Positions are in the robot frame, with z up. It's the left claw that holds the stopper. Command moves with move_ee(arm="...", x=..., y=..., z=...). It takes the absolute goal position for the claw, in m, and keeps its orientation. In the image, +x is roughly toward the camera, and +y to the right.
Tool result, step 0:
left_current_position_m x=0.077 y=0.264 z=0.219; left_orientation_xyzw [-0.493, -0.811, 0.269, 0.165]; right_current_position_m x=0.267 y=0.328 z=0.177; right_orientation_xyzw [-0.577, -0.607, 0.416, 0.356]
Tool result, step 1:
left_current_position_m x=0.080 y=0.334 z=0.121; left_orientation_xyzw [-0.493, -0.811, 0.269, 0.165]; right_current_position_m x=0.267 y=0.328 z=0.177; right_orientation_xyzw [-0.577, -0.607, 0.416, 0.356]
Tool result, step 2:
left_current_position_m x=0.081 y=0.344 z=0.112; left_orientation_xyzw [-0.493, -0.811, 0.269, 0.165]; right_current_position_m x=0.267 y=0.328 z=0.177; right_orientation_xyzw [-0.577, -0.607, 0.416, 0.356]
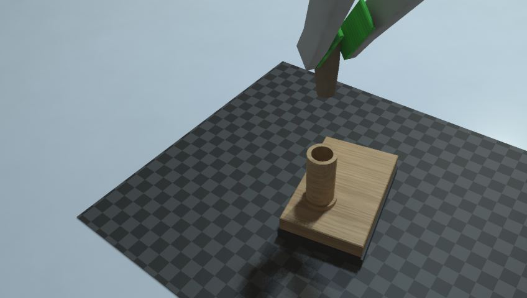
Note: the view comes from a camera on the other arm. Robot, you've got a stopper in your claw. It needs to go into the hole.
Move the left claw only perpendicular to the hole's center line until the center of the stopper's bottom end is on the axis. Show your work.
Now at x=0.081 y=0.344 z=0.112
Move by x=0.002 y=0.000 z=0.000
x: 0.081 + 0.002 = 0.083
y: 0.344 + 0.000 = 0.344
z: 0.112 + 0.000 = 0.112
=> move_ee(arm="left", x=0.083, y=0.344, z=0.112)

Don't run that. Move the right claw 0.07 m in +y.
move_ee(arm="right", x=0.267, y=0.398, z=0.177)
